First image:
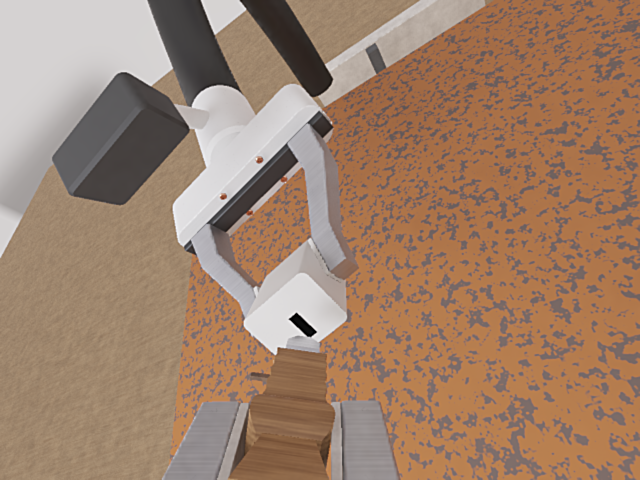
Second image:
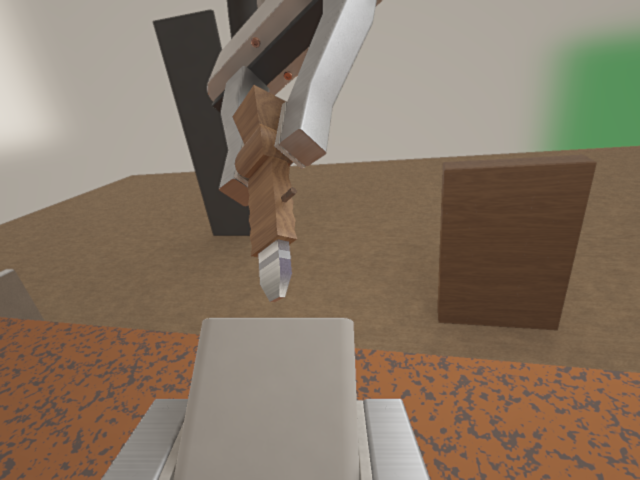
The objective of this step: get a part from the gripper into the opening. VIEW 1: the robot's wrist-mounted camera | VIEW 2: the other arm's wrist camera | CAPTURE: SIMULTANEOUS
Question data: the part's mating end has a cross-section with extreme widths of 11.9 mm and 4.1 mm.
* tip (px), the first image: (304, 338)
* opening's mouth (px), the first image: (303, 325)
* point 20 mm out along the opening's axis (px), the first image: (297, 354)
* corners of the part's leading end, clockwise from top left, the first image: (297, 335), (311, 337), (310, 341), (297, 339)
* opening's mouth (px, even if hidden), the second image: (281, 338)
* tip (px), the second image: (277, 299)
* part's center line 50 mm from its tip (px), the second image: (267, 165)
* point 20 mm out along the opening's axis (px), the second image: (285, 274)
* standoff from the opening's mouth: 11.7 mm
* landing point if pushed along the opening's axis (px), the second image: (274, 338)
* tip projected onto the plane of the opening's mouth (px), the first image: (306, 322)
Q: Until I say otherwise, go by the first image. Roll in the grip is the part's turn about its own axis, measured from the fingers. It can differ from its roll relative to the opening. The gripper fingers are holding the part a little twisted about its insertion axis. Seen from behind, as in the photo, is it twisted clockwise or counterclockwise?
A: Clockwise
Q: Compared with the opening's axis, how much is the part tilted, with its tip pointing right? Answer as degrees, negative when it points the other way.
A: 0
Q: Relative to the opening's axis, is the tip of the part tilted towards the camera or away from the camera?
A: away
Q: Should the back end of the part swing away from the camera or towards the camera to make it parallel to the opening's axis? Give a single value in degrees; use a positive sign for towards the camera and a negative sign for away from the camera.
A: -9
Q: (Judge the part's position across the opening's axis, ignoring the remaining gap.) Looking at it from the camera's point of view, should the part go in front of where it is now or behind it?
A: behind
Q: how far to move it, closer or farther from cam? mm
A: farther, 1.6 mm
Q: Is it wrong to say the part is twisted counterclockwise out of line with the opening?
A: No
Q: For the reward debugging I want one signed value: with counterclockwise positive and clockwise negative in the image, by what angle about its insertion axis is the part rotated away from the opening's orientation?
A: 39°
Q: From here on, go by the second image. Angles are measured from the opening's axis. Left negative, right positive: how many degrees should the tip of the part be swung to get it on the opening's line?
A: -8°
